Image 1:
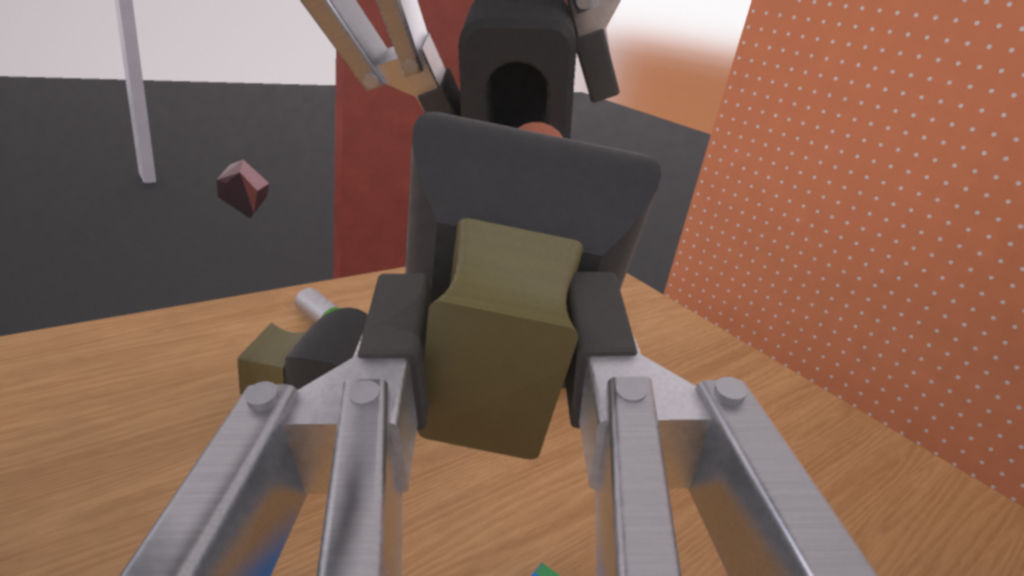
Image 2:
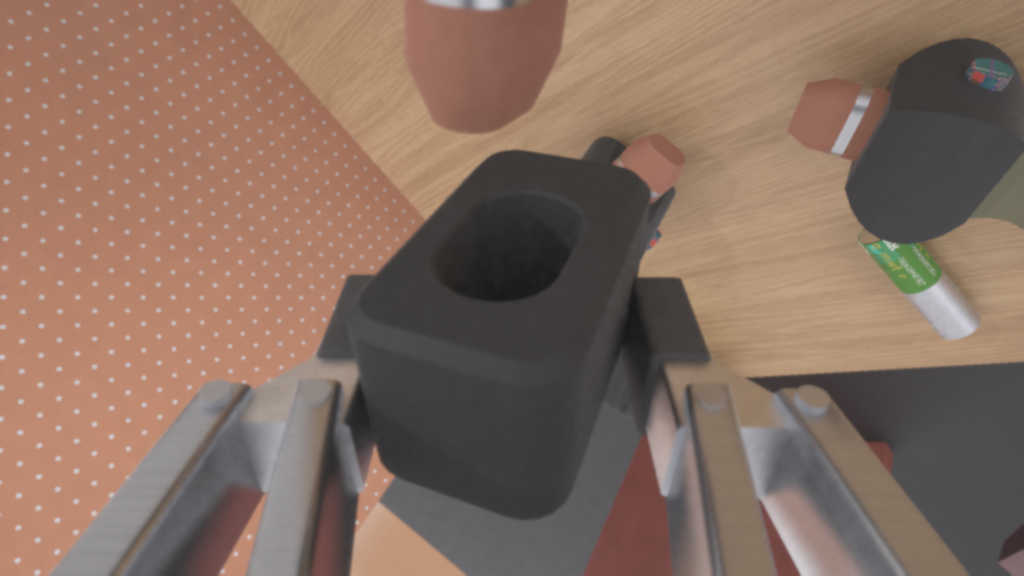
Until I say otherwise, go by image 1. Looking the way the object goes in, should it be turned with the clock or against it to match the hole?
Against it
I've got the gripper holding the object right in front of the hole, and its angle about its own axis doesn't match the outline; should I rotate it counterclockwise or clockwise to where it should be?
Rotate it 9° counterclockwise.
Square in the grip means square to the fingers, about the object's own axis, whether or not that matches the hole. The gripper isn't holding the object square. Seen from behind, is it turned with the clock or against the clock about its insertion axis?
It's turned with the clock.
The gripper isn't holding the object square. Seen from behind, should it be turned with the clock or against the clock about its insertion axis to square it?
It should be turned against the clock.
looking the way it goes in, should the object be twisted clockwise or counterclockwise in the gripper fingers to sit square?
counterclockwise
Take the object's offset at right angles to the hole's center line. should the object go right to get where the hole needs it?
no
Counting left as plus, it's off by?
-6.4 mm
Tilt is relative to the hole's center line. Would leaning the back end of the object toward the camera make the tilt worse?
No
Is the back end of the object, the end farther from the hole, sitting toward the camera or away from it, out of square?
Away from it
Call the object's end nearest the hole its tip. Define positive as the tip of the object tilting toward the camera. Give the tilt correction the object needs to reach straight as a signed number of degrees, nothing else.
-2
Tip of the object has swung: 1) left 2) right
2
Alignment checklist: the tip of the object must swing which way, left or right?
left
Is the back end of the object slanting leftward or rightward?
It slants leftward.
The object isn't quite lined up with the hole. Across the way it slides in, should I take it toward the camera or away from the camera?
toward
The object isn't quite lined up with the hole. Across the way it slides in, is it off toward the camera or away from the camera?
away
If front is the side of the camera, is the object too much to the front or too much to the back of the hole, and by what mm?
Too much to the back, 4.5 mm.
